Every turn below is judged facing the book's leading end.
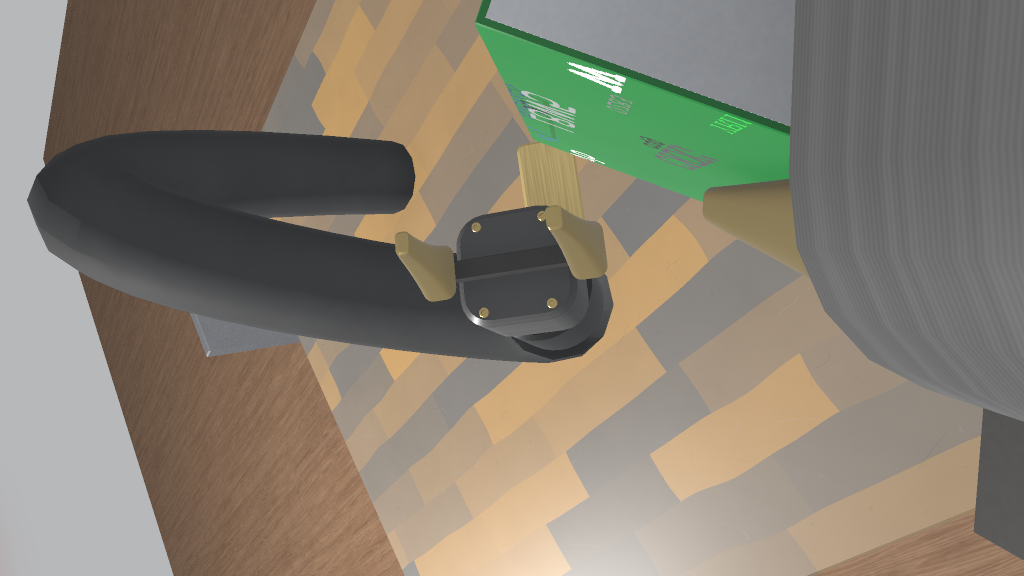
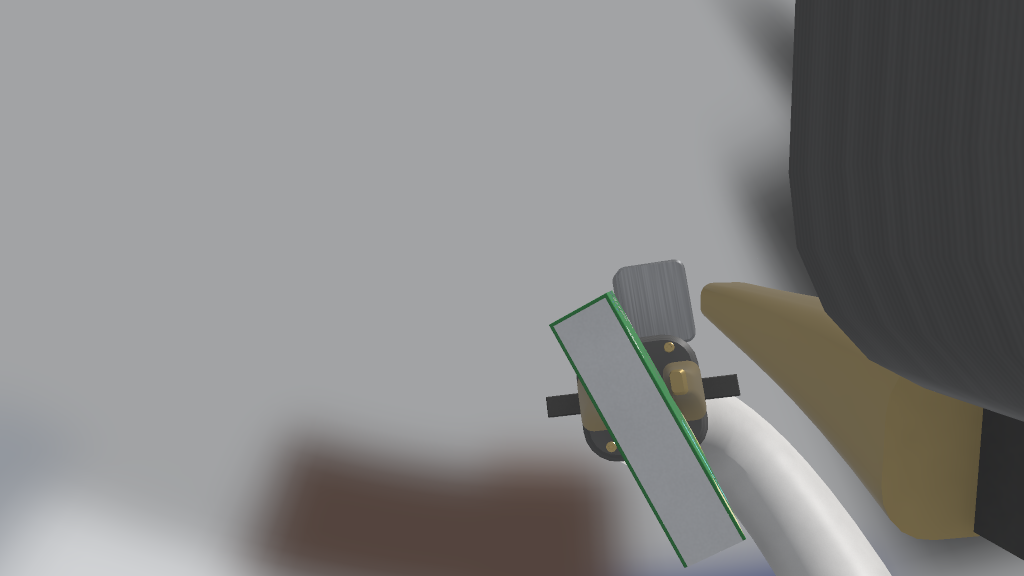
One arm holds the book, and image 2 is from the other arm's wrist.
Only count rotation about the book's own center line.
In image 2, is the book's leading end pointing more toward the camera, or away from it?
toward
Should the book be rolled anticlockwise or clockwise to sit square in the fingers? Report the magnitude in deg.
clockwise, 21°
